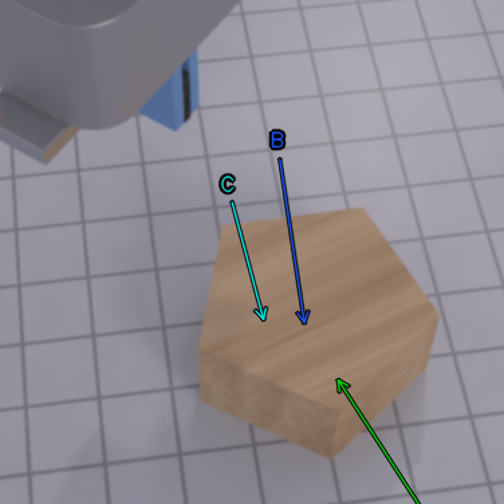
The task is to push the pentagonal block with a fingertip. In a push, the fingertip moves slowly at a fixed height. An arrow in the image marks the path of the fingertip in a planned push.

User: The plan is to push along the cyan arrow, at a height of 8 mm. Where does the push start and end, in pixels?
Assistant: From [232, 201] to [263, 319]

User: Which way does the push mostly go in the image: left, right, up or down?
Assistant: down

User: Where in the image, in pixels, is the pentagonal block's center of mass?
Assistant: [309, 326]

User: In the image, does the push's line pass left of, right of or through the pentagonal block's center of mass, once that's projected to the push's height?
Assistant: Left of it

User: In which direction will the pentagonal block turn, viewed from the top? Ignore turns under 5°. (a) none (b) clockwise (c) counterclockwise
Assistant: c
